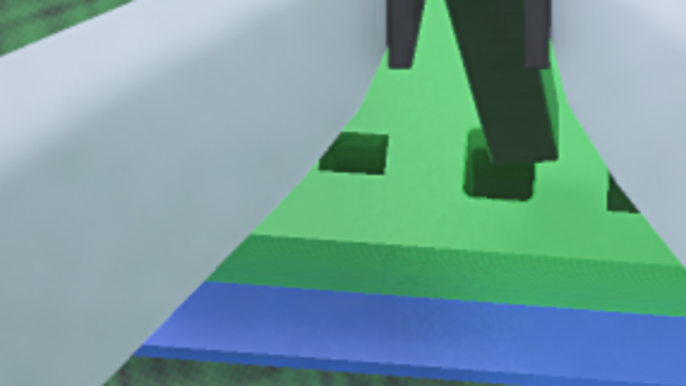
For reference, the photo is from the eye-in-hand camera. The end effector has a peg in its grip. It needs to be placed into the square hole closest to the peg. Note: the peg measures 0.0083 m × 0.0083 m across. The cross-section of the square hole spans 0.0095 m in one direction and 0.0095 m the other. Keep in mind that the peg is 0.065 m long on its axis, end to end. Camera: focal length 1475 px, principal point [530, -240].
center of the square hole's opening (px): [500, 163]
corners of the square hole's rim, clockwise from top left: [468, 126], [537, 131], [532, 201], [462, 195]
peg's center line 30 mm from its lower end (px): [497, 15]
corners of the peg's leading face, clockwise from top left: [491, 99], [558, 97], [558, 161], [490, 164]
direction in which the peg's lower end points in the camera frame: [0.09, 0.61, 0.79]
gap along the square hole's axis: 21.6 mm
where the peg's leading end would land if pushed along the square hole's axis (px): [525, 176]

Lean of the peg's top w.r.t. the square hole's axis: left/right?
left

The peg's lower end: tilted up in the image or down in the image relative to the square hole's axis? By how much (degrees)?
down, 7°

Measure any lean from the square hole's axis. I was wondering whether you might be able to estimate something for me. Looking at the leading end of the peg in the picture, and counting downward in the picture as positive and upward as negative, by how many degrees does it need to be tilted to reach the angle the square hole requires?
-7°

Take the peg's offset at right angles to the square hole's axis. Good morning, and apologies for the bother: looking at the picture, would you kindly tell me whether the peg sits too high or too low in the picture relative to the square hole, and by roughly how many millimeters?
Too low, by 1.8 mm

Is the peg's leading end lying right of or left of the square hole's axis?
right

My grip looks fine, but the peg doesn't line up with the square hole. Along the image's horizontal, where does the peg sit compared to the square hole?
To the right of it.
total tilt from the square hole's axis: 9°
